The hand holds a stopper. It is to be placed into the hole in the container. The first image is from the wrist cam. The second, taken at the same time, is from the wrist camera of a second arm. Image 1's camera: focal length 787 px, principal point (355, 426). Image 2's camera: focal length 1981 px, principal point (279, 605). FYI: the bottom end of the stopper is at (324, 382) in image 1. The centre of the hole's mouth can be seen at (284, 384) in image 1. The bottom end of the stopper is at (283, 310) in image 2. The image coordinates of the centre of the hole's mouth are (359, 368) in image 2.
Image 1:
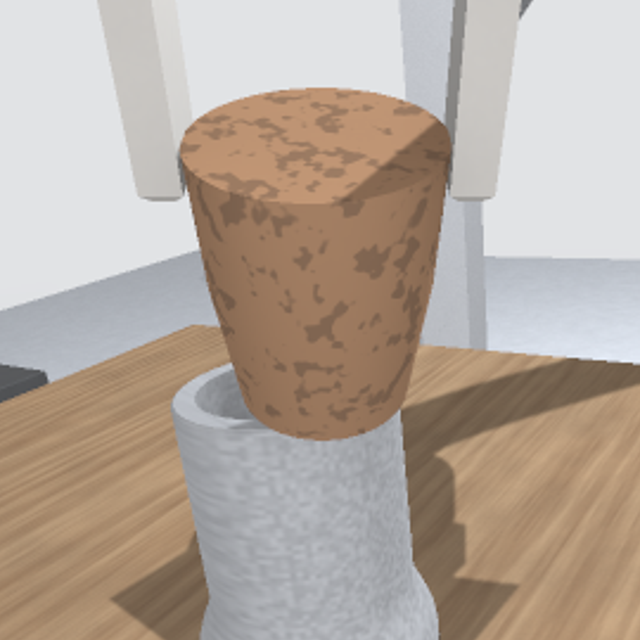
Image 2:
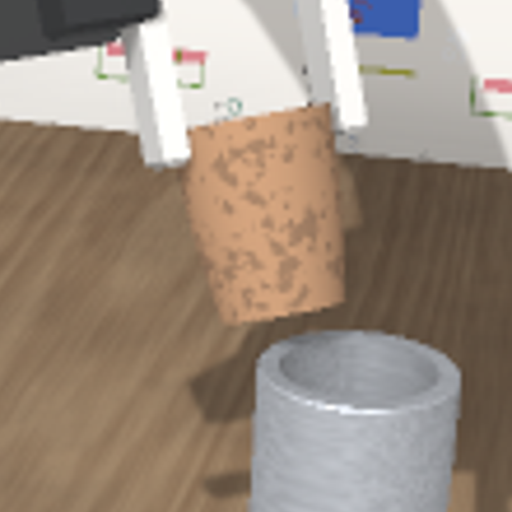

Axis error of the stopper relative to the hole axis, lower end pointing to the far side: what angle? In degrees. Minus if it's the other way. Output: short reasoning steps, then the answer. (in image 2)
If it were straight, the stopper would be seen about 69° from end-on
It's seen about 85° from end-on
Its top leans 85 - 69 = 16° to the far side, so its lower end points to the near side
So: -16

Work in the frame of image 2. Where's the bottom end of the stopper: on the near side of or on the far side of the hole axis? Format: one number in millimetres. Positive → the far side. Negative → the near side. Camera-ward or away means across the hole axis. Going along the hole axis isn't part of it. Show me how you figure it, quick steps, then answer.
Image 2: lower end at (283, 310), hole at (359, 368)
Image 1: lower end at (324, 382), hole at (284, 384)
Let g be the gap along the axis, d the offset away from image 2's camera, and s the offset to the right in image 2
s ≈ -12.0 mm
In image 2 it looks 7.8 mm out along the axis: 0.92 g + 0.39 d + 0.01 s = 7.8
In image 1 it looks -0.4 mm out along the axis: 0.94 g - 0.27 d + 0.19 s = -0.4
Solving: g = 4.7 mm, d = 9.3 mm
So: 9.3

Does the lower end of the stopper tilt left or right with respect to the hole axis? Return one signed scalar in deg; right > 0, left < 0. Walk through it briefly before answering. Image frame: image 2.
Lower end at (283, 310)
20 mm back along its center line: (259, 178)
If it were straight, that would be at (291, 182)
The difference has a component of 32.4 px left
At about 6.74 px/mm, that's 32.4 / 6.74 = 4.8 mm
Its top leans asin(4.8 / 20) = 14° that way, so its lower end points right
So: 14

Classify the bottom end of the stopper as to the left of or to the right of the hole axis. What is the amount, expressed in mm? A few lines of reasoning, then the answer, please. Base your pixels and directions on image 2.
Lower end at (283, 310), hole at (359, 368)
Gap along the axis ≈ 4.7 mm
Pushed straight in, it lands at (281, 339)
Its miss has a component of 79.8 px left
Scale that way ≈ 6.63 px/mm
Offset = 79.8 / 6.63 = 12.0 mm
So: left, 12.0 mm
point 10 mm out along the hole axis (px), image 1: (273, 312)
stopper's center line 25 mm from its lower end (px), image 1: (317, 179)
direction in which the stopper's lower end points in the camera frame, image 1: [0.00, 0.73, 0.69]
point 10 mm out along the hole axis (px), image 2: (364, 305)
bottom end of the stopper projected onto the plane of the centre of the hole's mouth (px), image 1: (329, 419)
